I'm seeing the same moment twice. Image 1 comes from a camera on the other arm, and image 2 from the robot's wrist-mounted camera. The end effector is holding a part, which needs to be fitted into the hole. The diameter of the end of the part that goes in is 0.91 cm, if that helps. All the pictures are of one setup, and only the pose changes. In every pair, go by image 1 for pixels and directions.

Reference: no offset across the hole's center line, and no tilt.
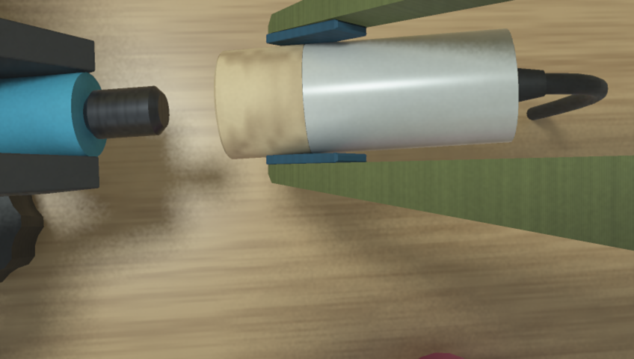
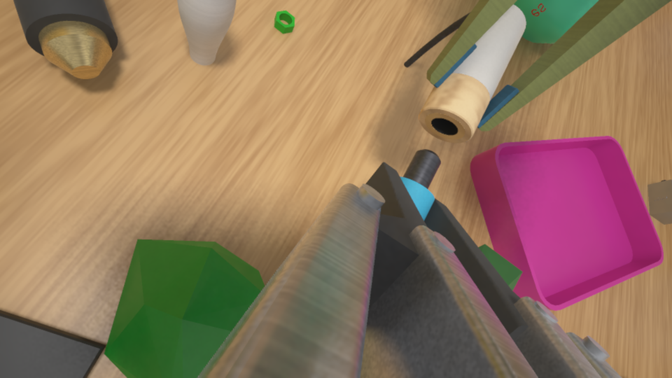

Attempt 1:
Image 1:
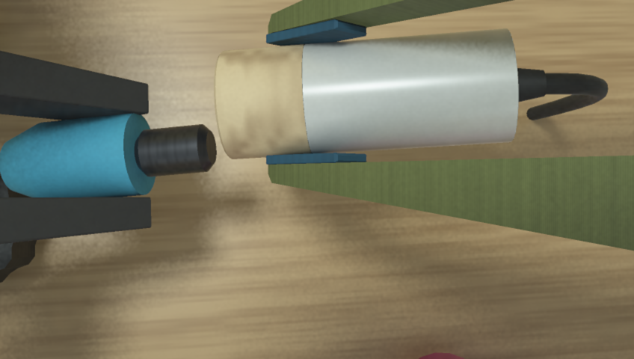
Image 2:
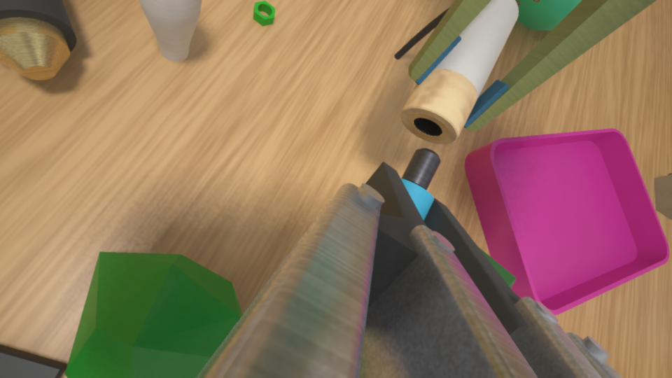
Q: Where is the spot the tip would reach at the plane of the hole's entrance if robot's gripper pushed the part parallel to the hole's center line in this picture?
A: (235, 145)
